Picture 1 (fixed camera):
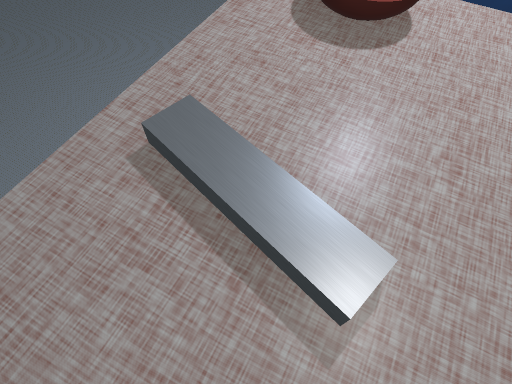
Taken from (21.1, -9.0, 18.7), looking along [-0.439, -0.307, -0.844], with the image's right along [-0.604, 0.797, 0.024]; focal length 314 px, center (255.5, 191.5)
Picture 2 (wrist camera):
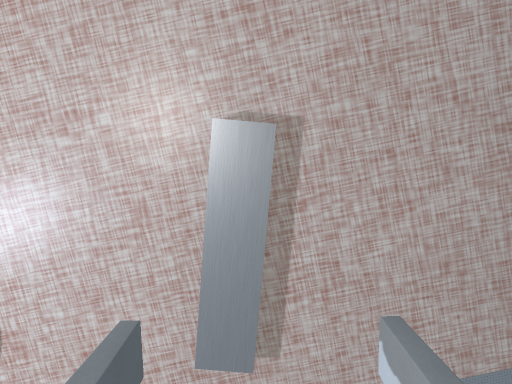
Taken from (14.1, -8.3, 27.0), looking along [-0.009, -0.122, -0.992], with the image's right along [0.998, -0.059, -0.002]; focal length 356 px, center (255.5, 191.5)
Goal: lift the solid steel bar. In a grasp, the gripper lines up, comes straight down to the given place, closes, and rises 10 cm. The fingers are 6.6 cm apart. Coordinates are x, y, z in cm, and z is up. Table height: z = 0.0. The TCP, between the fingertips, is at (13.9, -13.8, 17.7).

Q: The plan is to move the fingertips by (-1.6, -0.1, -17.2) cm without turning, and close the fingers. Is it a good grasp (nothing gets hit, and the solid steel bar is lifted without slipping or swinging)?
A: No

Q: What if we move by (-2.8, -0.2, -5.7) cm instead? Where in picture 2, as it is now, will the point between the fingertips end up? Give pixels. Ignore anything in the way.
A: (196, 282)

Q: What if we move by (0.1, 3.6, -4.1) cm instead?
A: (256, 197)

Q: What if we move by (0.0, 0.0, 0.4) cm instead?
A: (261, 355)
